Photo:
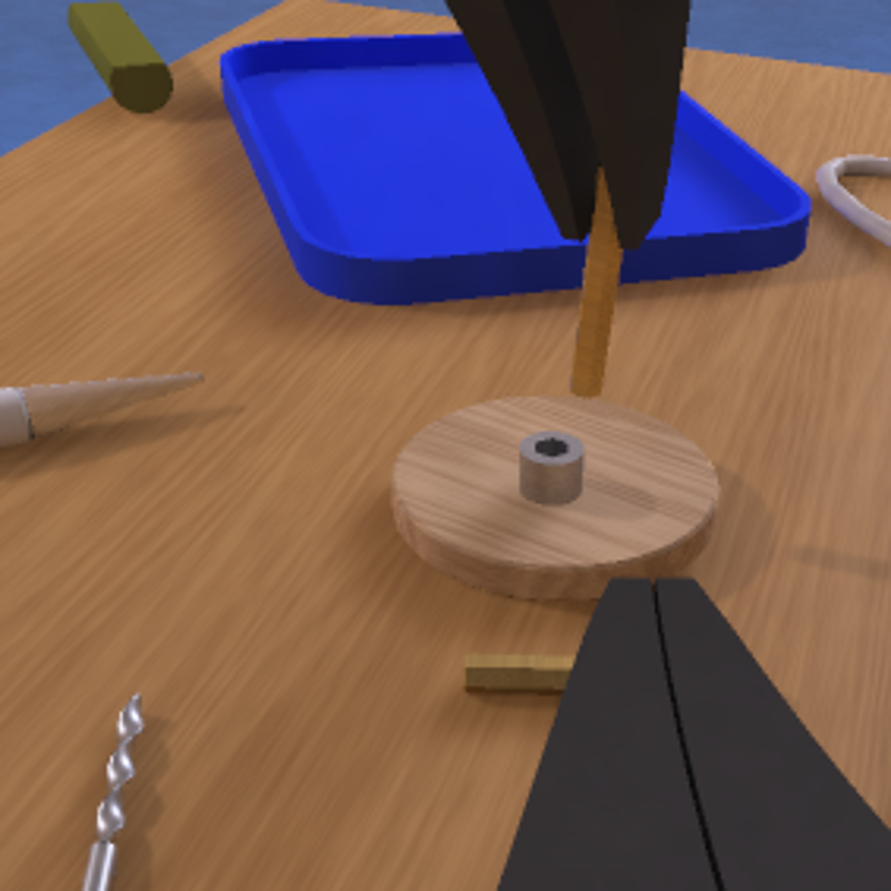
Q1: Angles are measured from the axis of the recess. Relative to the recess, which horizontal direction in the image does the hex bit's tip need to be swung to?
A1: Right
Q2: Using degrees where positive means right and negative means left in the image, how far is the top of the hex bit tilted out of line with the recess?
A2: 4.3°
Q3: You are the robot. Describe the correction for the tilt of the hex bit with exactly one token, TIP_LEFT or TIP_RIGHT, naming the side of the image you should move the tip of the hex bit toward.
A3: TIP_RIGHT
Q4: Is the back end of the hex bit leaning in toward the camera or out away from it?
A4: toward
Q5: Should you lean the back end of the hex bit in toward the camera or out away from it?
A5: away
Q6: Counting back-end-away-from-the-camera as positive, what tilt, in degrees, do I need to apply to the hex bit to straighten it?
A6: 3.1 degrees
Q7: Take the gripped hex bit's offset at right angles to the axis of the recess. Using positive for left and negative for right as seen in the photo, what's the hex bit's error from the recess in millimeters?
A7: -5.2 mm
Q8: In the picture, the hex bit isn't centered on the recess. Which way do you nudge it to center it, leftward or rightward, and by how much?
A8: Leftward, 5.2 mm
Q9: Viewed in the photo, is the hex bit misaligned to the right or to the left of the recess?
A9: Right
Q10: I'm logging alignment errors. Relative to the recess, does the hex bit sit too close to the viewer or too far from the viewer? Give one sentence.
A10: It sits too far from the viewer.
